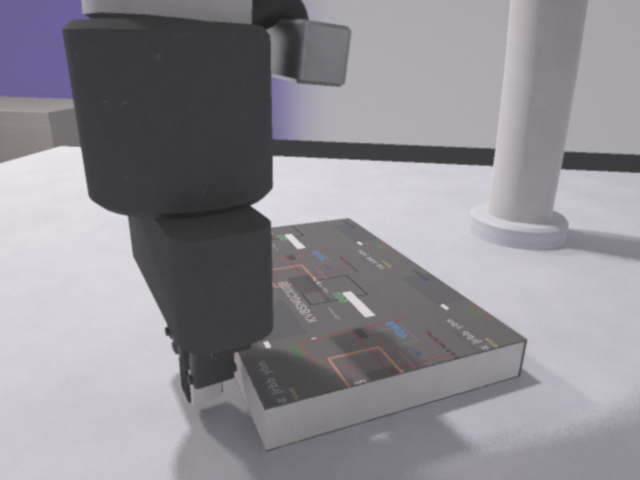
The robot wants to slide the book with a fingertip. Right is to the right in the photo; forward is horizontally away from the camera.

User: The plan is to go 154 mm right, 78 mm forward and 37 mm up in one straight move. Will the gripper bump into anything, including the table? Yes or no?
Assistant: Yes
